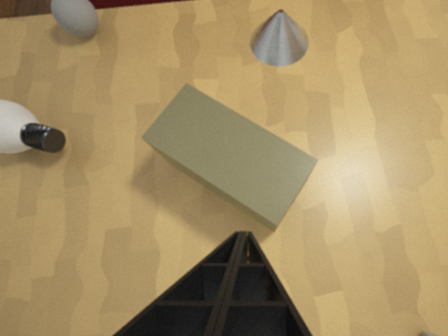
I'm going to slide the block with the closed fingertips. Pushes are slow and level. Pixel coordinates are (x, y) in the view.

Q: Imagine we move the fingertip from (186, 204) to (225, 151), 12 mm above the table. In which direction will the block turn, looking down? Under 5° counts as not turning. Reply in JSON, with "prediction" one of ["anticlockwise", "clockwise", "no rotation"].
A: {"prediction": "clockwise"}
